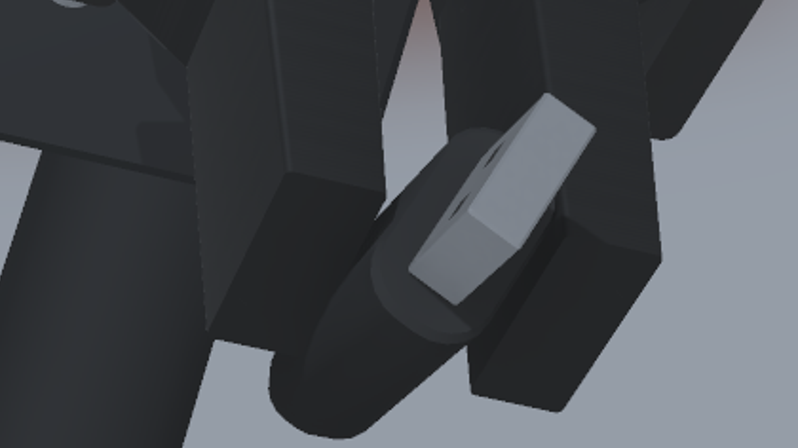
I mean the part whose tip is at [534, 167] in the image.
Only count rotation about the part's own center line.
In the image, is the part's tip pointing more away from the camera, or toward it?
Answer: toward
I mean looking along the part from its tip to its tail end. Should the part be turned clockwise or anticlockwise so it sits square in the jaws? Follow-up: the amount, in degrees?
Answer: anticlockwise, 27 degrees
